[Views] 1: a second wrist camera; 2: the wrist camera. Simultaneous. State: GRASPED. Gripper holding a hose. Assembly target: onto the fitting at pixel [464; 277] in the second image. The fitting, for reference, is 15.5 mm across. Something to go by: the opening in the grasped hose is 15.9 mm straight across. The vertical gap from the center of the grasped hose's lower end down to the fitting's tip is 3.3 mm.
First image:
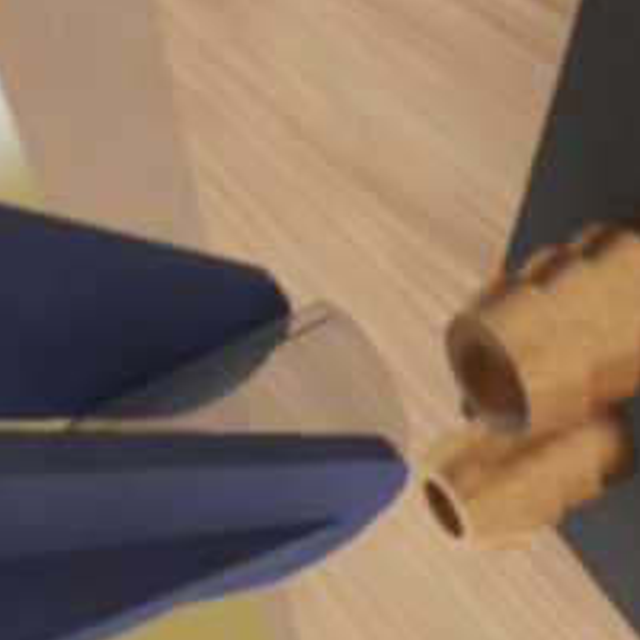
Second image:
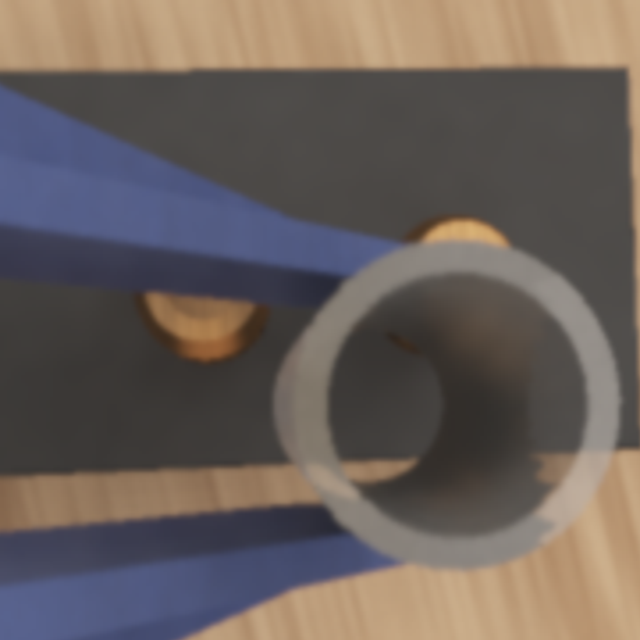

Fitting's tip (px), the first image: (442,509)
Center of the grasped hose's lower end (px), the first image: (359,382)
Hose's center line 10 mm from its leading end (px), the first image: (279,423)
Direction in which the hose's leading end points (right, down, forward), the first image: [0.87, -0.45, 0.22]
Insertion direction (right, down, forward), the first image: [0.87, -0.45, 0.22]
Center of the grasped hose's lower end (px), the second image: (367,405)
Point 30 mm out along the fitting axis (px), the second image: (535,234)
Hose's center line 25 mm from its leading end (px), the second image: (400,405)
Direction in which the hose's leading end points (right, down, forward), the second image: [-0.10, 0.00, 0.99]
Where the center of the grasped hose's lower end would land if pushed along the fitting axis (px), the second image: (364,405)
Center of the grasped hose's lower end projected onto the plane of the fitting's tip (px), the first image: (385,368)

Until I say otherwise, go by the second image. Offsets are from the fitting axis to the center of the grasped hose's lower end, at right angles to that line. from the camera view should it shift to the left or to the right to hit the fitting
to the right

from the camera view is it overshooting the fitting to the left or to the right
to the left

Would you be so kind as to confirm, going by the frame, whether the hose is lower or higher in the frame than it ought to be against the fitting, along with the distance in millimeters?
Lower, 13.9 mm

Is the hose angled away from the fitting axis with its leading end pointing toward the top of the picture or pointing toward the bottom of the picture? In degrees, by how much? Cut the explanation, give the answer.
0 degrees

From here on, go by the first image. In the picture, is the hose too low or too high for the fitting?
It's too high in the picture.
